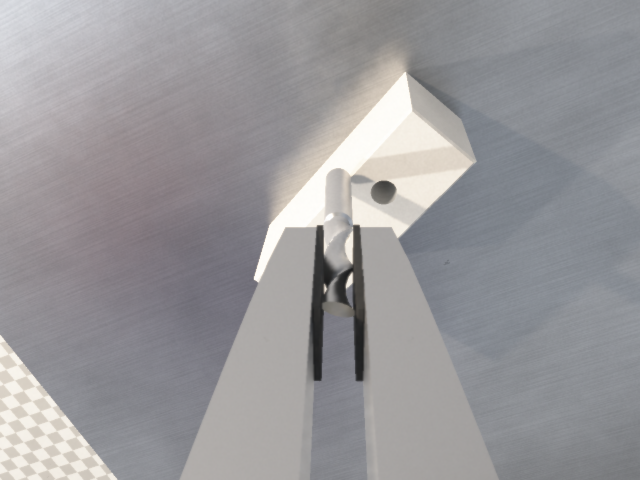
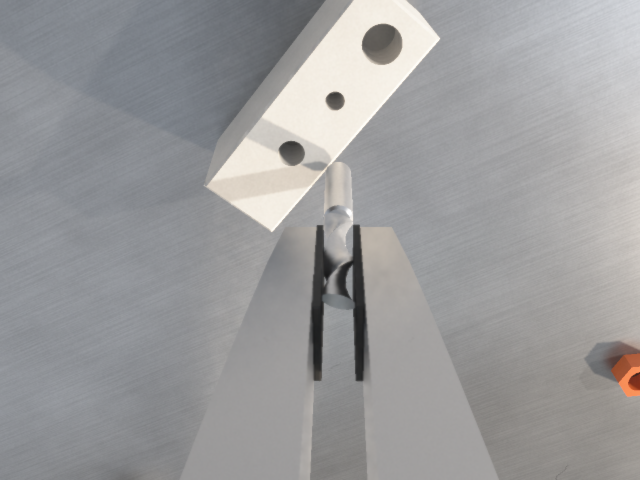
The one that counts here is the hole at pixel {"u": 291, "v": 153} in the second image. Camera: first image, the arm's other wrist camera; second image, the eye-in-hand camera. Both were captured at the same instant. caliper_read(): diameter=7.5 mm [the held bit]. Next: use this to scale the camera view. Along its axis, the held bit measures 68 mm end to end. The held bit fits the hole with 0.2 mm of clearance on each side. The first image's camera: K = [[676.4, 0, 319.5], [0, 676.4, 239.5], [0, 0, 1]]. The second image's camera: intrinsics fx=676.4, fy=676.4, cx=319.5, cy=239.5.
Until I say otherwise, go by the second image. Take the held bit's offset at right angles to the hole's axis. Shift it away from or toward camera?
Toward
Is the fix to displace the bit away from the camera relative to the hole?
No
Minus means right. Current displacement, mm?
-13.6 mm
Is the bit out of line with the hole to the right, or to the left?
right
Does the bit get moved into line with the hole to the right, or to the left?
left
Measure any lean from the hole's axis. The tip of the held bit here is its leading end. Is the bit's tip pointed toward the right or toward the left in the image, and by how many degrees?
Toward the right, 3°
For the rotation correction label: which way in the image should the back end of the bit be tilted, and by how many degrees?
Right, 3°
